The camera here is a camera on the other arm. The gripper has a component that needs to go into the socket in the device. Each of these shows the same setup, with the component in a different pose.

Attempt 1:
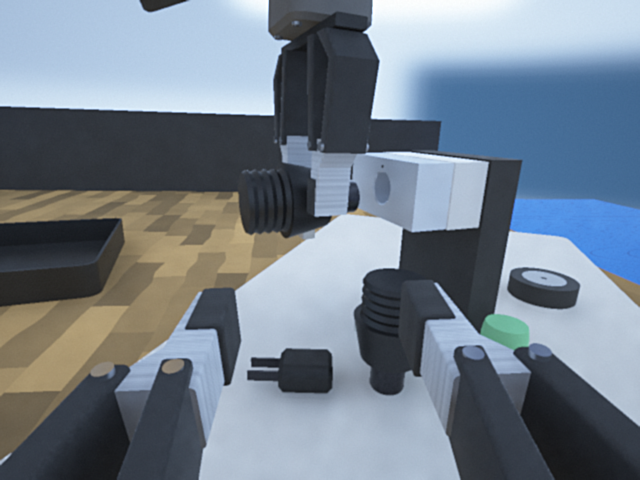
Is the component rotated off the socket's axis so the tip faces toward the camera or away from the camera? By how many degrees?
toward, 0.2 degrees

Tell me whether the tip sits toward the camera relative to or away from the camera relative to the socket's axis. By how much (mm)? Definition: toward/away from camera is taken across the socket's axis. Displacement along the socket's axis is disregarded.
toward, 4.5 mm

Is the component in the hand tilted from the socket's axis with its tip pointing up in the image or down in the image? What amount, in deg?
up, 1.2 degrees

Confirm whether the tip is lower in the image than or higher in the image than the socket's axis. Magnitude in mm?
lower, 4.6 mm

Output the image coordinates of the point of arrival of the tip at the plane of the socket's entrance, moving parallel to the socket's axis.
(384, 194)

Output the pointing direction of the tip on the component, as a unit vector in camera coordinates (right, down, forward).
[0.93, -0.10, 0.35]

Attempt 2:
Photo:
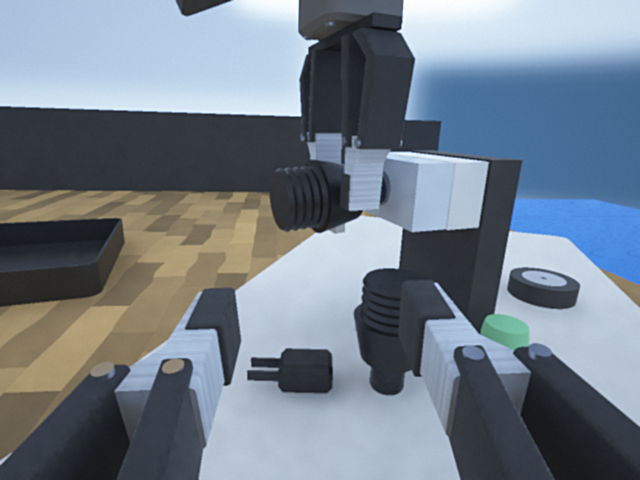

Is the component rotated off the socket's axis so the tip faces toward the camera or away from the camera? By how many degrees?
away, 3.5 degrees

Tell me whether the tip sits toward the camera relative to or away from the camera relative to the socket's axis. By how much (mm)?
toward, 2.3 mm

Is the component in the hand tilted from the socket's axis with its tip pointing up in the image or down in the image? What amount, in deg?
up, 3.8 degrees

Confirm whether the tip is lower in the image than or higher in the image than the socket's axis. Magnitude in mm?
lower, 1.0 mm

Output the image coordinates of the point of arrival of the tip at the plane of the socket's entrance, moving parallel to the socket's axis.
(383, 189)

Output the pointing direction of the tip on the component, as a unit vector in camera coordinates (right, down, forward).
[0.90, -0.15, 0.40]

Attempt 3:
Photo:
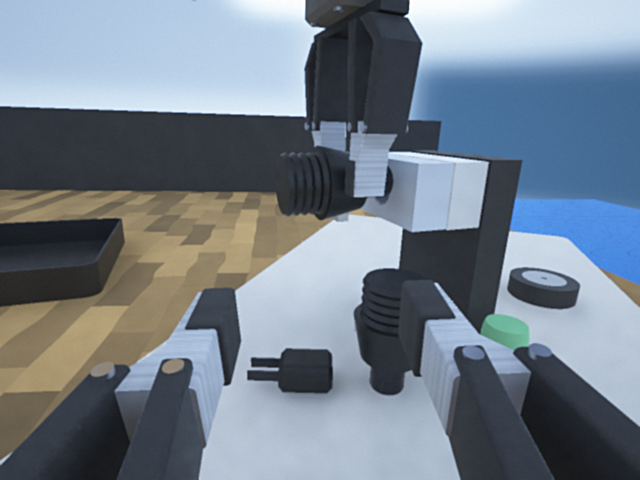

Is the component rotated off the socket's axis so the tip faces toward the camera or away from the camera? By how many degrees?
toward, 2.1 degrees

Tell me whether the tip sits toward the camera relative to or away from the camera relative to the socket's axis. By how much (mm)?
toward, 6.5 mm

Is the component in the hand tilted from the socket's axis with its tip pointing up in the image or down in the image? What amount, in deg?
up, 0.8 degrees

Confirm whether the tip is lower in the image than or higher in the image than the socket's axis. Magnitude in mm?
higher, 4.7 mm

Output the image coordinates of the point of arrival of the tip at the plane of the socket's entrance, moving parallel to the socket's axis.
(386, 180)

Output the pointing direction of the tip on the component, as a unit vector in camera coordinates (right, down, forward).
[0.94, -0.09, 0.32]

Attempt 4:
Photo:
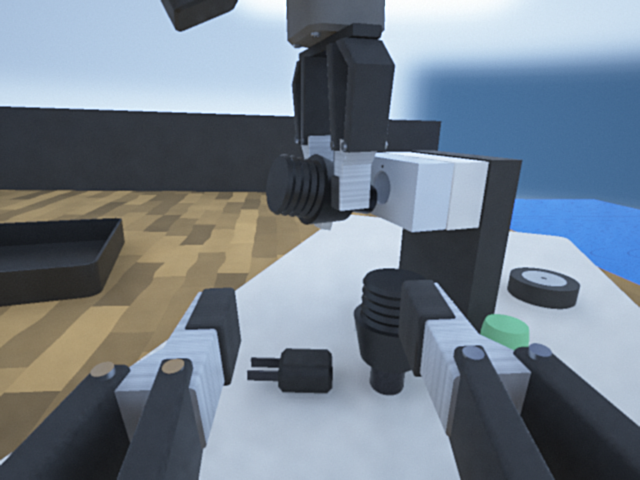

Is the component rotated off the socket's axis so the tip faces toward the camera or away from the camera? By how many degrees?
away, 6.6 degrees

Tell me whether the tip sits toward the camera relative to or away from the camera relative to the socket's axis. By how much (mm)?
away, 11.3 mm

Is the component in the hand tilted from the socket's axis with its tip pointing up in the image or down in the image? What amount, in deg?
down, 10.2 degrees

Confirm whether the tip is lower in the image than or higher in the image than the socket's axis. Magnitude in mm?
lower, 7.7 mm

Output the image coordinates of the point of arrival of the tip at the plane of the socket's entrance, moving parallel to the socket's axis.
(373, 199)

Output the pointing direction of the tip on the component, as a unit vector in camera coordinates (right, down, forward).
[0.87, 0.09, 0.48]

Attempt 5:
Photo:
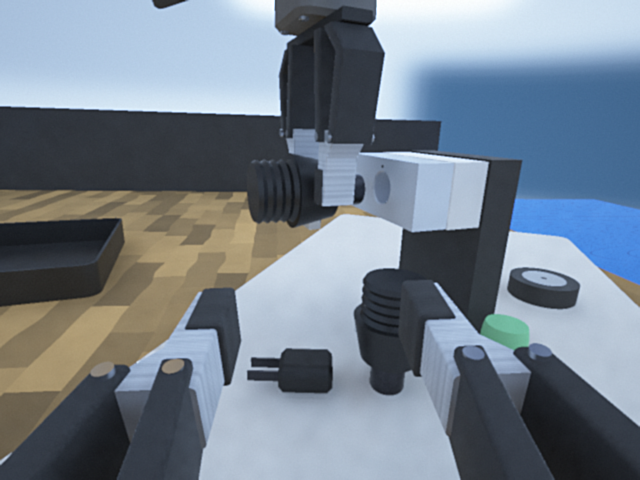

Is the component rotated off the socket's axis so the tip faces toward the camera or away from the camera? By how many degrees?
0.0 degrees

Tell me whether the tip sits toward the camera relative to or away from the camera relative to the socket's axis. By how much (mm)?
0.0 mm

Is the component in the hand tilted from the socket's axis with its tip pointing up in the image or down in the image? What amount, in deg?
0.0 degrees

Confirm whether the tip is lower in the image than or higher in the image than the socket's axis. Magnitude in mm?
0.0 mm

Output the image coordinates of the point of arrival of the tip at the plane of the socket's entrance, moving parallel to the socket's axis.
(381, 187)

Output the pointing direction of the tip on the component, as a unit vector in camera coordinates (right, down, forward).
[0.93, -0.08, 0.36]

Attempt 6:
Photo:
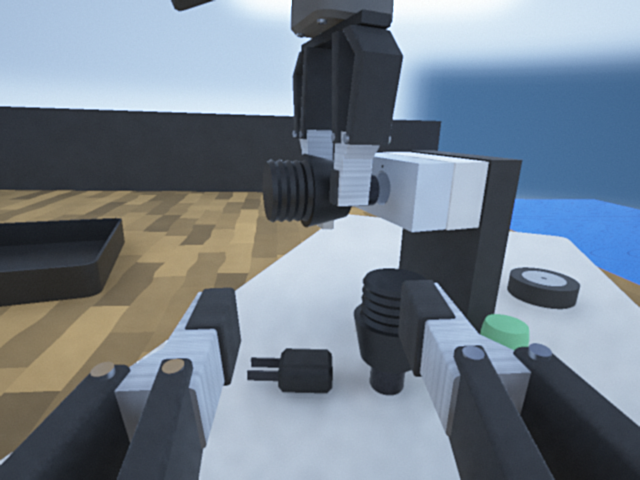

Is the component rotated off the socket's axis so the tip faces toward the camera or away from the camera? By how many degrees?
toward, 3.6 degrees

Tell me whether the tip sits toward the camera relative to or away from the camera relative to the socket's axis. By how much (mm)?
toward, 2.8 mm

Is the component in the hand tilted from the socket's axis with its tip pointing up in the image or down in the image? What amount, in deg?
down, 1.1 degrees

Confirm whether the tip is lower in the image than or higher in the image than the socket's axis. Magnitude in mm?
lower, 1.2 mm

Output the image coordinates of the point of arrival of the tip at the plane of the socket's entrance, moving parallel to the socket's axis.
(383, 189)

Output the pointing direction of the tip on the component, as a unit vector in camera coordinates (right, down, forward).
[0.95, -0.05, 0.30]

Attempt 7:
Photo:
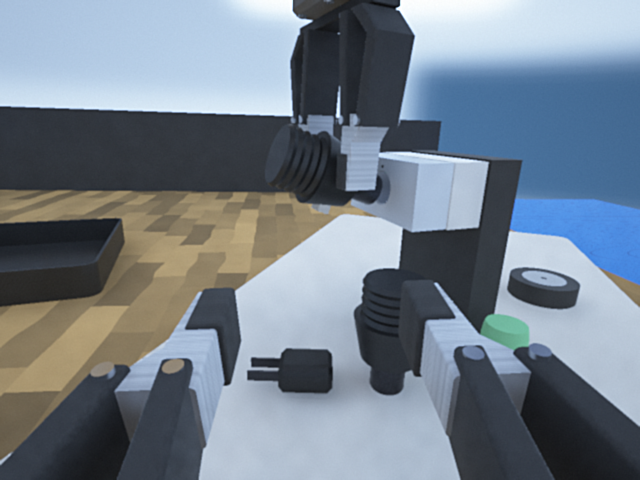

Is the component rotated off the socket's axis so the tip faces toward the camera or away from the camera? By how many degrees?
away, 3.9 degrees

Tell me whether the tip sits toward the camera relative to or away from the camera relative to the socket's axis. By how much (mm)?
toward, 1.9 mm

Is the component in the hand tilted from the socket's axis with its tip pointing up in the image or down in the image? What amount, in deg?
down, 19.2 degrees

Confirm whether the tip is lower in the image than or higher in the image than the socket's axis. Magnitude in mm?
lower, 1.3 mm

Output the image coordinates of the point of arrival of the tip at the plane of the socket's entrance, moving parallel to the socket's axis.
(382, 189)

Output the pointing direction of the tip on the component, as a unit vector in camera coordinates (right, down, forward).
[0.86, 0.24, 0.44]

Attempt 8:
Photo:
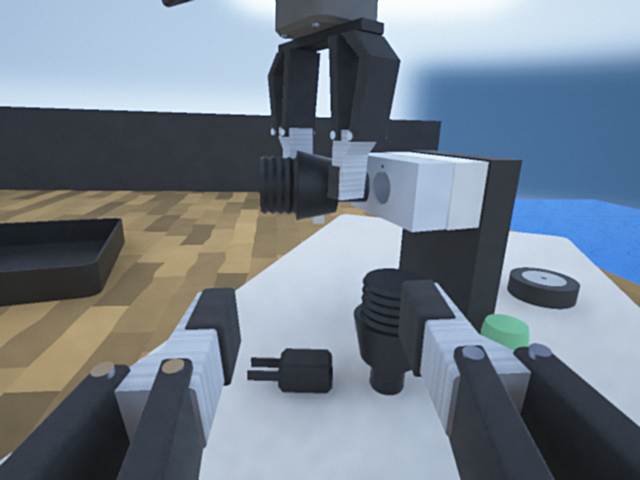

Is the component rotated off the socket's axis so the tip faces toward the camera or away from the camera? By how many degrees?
toward, 15.2 degrees

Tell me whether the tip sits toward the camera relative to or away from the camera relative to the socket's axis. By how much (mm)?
away, 2.9 mm

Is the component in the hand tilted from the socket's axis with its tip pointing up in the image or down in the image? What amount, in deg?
down, 2.9 degrees

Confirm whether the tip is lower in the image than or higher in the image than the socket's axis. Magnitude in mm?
higher, 0.9 mm

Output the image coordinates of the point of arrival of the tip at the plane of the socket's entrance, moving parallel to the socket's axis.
(378, 186)

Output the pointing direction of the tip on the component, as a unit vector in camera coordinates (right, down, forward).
[0.99, 0.00, 0.11]
